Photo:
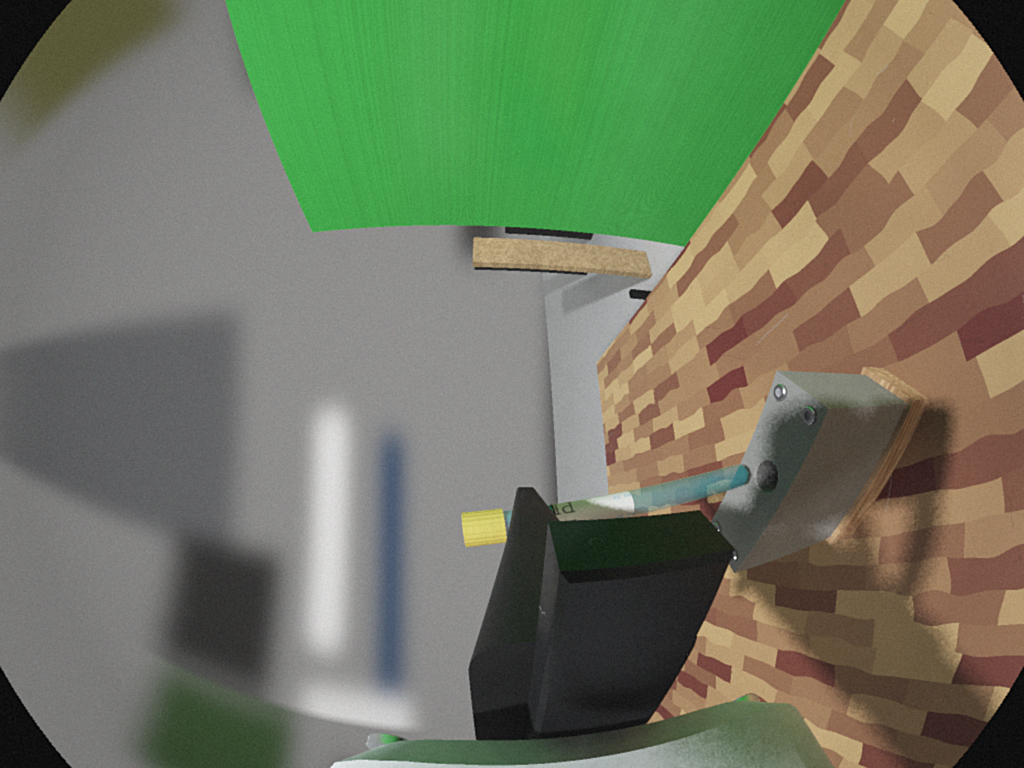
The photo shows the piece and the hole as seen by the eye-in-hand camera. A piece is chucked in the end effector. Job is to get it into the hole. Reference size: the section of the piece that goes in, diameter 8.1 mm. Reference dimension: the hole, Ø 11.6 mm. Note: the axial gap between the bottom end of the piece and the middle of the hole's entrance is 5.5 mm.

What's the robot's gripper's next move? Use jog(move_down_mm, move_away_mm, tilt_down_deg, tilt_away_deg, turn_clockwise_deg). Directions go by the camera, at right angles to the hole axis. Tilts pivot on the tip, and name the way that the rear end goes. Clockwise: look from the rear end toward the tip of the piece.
jog(2.5, -5.2, -6, -1, 0)
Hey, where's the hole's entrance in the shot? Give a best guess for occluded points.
(765, 476)
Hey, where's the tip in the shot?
(745, 473)
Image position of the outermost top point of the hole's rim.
(764, 460)
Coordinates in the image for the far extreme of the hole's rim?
(755, 478)
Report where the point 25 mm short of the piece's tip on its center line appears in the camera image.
(691, 488)
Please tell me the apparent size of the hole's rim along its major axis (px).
32
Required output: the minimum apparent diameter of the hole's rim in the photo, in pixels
21
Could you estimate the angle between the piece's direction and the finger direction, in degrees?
84
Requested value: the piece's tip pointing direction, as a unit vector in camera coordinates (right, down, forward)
[0.99, -0.09, 0.13]
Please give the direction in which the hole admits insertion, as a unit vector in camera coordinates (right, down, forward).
[0.99, 0.01, 0.11]
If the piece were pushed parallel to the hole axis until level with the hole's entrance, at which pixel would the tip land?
(755, 471)
